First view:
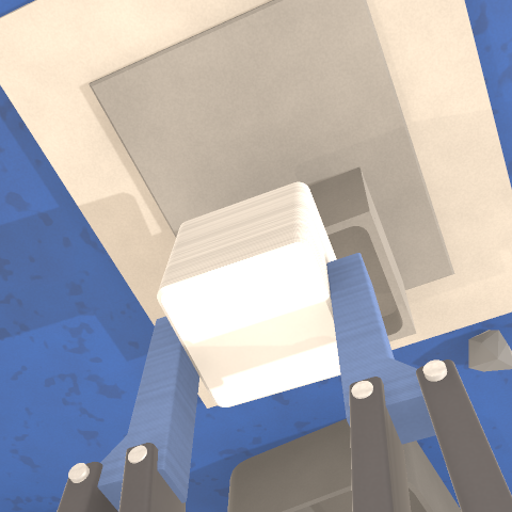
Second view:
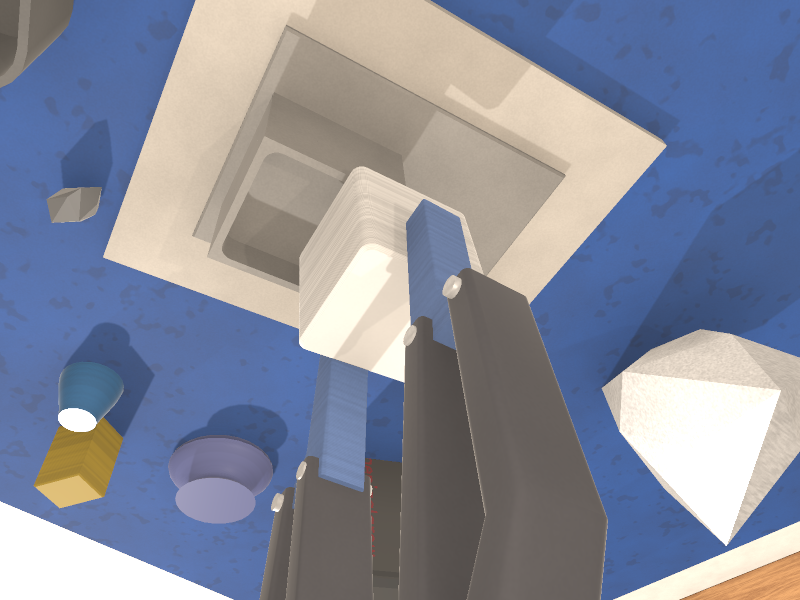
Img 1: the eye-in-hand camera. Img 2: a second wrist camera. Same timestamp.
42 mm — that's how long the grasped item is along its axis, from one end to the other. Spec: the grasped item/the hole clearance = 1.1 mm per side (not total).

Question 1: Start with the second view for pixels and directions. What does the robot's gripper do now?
Swing the grasped item's rear end 3° left, pivoting on its leading end. Move the grasped item 24.6 mm left and 0.7 mm closer to the camera. Then push it straight in.
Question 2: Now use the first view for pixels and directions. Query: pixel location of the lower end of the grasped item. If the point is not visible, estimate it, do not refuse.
(265, 259)
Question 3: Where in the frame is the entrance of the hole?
(322, 300)
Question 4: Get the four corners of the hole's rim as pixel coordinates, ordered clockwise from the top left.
(232, 269), (364, 221), (406, 329), (285, 368)
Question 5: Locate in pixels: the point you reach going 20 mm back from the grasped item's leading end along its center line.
(262, 291)
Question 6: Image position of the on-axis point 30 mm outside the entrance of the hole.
(326, 357)
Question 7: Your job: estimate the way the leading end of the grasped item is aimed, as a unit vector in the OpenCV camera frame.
[0.03, -0.54, 0.84]
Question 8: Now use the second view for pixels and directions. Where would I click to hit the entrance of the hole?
(305, 230)
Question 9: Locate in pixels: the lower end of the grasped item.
(381, 237)
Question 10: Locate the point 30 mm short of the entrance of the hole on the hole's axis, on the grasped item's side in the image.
(300, 287)
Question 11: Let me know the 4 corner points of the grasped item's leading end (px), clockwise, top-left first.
(358, 165), (463, 215), (401, 298), (300, 258)
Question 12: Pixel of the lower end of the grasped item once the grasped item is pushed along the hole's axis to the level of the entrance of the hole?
(381, 233)
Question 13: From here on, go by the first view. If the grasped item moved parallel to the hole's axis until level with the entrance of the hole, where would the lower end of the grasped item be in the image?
(265, 255)
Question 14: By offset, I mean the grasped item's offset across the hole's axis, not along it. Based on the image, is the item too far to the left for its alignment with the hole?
Yes
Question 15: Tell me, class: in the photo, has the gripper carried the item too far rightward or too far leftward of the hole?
It has carried it too far leftward.
